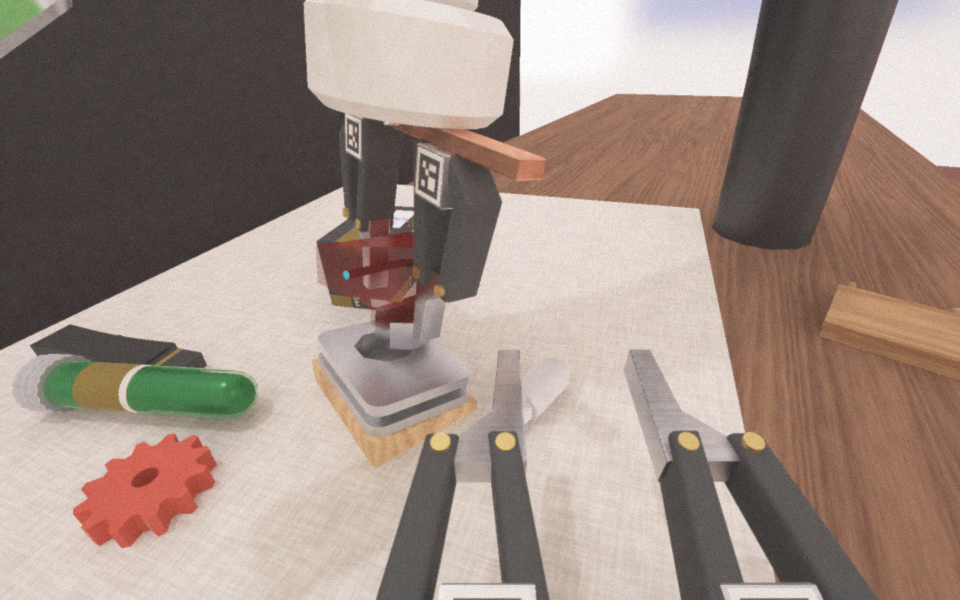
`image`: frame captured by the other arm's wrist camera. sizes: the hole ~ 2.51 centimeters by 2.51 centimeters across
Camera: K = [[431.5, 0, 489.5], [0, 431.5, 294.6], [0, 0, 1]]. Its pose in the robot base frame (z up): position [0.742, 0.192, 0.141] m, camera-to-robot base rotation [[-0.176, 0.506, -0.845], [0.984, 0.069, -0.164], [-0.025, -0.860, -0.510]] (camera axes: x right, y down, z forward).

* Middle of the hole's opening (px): [385, 344]
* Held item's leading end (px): [403, 337]
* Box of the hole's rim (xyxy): [355, 330, 414, 360]
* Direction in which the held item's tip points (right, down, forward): [-0.08, 0.94, 0.34]
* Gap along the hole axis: 3 mm
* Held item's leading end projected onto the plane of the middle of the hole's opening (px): [403, 342]
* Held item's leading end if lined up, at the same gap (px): [385, 339]
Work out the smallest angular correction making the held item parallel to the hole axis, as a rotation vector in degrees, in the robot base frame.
[-2, 4, -1]
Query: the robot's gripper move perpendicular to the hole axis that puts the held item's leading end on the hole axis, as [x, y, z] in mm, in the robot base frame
[4.4, -6.8, 1.4]
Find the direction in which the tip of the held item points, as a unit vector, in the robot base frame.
[0.20, -0.07, -0.98]
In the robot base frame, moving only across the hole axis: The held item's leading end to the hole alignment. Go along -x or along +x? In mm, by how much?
4 mm +x
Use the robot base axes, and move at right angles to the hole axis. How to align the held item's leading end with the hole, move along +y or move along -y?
-y
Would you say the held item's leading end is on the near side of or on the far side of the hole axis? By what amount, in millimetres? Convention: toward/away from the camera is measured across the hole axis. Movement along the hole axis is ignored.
2 mm to the far side
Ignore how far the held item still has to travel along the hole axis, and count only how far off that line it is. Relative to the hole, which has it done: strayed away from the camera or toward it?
away
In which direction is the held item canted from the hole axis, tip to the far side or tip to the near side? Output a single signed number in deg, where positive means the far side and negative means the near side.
-4
